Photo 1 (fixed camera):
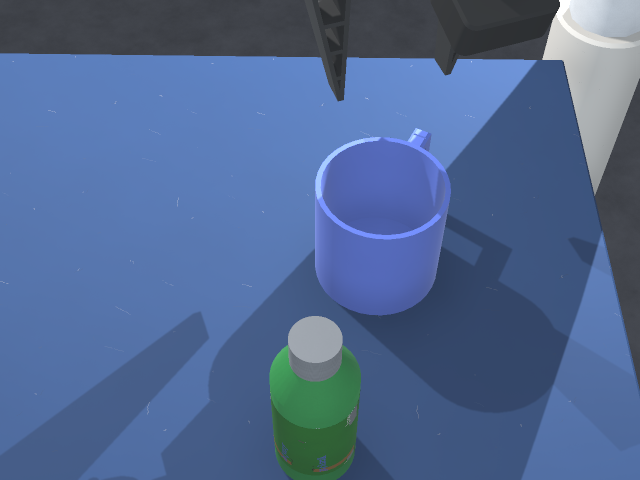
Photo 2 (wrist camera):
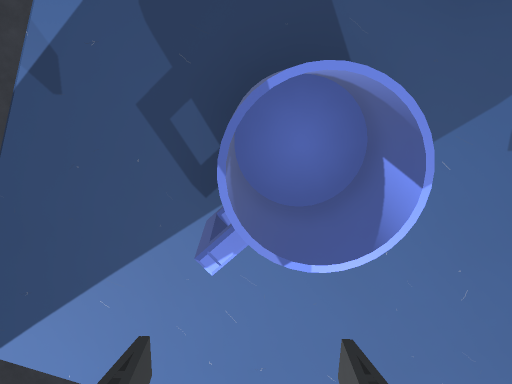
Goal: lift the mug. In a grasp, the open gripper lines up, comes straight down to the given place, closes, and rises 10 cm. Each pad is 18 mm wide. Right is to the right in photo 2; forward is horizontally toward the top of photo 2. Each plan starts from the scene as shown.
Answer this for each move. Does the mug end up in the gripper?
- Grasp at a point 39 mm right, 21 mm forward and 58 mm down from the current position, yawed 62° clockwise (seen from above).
Yes.
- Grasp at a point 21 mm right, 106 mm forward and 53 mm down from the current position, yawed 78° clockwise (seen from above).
Yes.
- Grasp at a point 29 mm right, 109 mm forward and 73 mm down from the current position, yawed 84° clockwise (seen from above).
Yes.
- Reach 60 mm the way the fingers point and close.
No.
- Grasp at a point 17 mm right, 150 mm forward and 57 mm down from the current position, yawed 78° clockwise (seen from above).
No.
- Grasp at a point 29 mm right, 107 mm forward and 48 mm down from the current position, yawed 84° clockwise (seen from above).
Yes.
